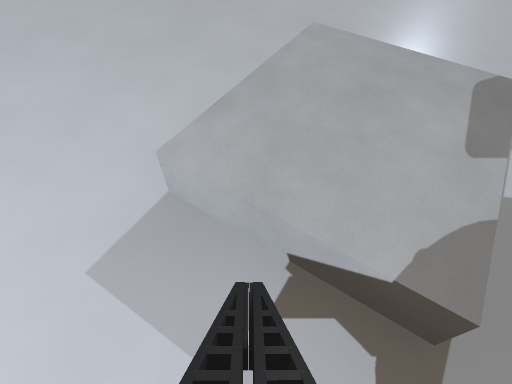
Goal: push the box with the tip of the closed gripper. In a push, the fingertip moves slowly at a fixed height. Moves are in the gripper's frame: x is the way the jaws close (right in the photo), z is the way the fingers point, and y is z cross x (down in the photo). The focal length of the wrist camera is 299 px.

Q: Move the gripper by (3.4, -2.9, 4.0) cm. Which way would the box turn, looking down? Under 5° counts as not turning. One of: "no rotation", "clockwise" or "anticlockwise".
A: no rotation

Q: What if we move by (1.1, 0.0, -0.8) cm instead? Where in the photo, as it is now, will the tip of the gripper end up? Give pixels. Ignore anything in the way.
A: (280, 304)
